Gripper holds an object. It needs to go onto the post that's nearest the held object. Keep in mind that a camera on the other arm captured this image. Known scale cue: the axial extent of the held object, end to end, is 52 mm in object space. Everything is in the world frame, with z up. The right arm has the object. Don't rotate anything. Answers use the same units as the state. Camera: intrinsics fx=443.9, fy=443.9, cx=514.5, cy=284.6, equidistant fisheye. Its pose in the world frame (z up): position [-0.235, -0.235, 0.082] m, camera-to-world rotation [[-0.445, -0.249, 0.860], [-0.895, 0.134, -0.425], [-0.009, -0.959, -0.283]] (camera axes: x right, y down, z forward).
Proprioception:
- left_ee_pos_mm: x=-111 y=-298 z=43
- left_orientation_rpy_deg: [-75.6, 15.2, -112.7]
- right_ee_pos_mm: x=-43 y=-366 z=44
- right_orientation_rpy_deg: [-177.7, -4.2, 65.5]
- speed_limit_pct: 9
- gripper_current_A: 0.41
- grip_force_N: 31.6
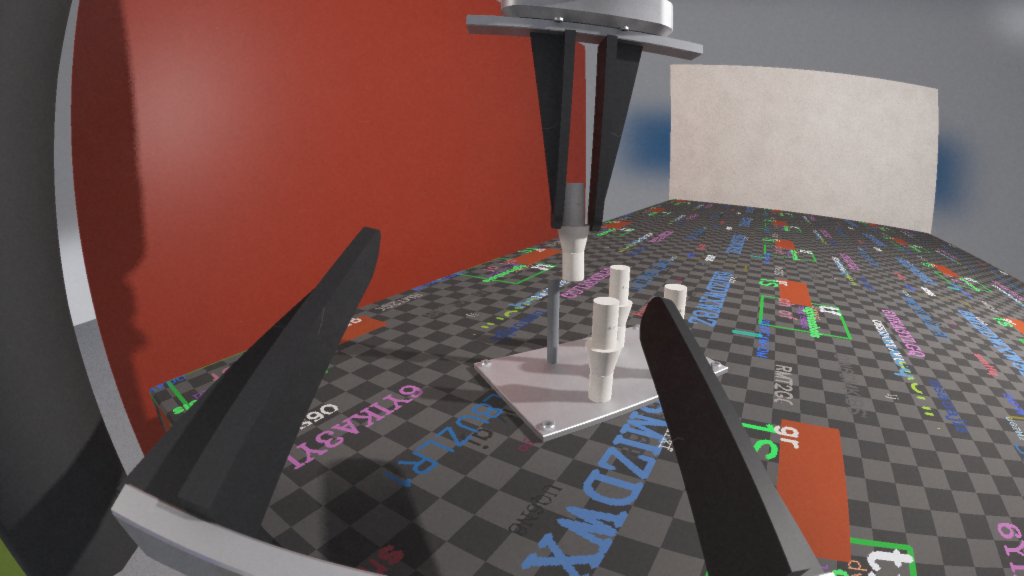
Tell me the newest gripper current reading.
0.41 A

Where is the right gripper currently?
x=-43 y=-366 z=44
